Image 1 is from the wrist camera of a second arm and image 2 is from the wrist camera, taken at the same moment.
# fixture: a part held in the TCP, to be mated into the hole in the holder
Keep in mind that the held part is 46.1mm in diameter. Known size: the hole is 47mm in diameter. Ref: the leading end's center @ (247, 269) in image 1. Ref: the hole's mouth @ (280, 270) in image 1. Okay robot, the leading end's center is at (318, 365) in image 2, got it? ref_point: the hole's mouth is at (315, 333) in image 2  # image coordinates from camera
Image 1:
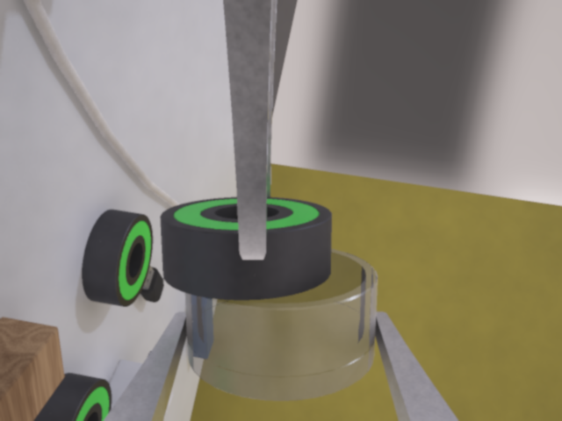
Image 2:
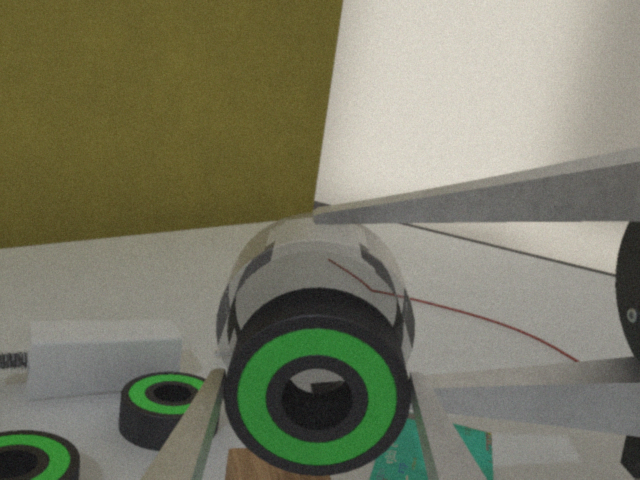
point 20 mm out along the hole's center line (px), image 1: (280, 200)
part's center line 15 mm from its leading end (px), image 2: (317, 397)
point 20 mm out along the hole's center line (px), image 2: (314, 374)
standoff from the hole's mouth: 0.7 mm
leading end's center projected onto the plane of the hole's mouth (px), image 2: (318, 364)
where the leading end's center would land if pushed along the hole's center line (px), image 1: (247, 271)
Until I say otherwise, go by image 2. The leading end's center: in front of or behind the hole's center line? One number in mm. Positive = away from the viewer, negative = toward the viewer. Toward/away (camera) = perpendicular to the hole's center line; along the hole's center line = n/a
9.2
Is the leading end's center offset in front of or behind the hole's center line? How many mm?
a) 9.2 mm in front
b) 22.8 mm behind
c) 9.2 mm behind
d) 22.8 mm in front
c
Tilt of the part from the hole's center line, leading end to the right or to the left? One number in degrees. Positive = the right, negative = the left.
0.7
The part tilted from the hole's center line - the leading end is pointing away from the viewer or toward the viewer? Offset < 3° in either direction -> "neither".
neither
